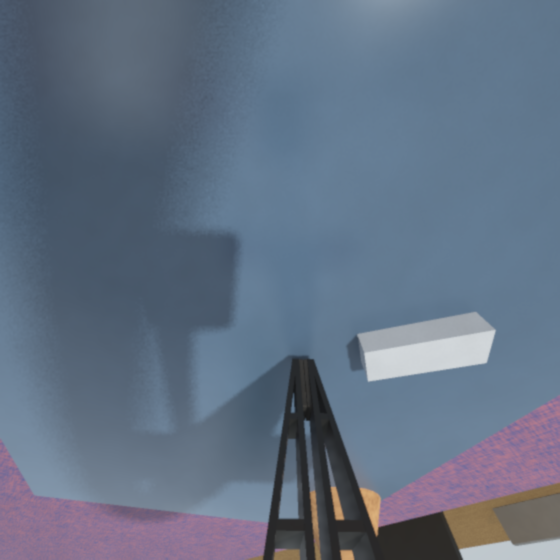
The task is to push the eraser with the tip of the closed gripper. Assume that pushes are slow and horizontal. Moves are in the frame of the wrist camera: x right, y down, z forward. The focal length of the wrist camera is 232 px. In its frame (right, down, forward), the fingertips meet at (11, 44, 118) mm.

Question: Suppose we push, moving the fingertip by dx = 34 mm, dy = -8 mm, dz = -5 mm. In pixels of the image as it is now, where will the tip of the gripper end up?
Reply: (373, 354)

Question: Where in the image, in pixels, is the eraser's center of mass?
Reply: (419, 348)

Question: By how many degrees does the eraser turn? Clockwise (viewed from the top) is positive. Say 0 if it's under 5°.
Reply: 0
